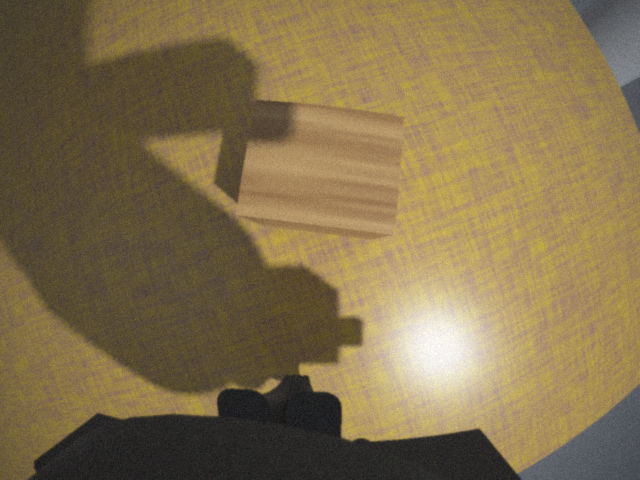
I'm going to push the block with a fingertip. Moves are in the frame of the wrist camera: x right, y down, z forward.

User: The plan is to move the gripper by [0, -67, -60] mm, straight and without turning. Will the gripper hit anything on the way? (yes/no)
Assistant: no

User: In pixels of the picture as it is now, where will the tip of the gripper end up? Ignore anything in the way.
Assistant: [265, 140]
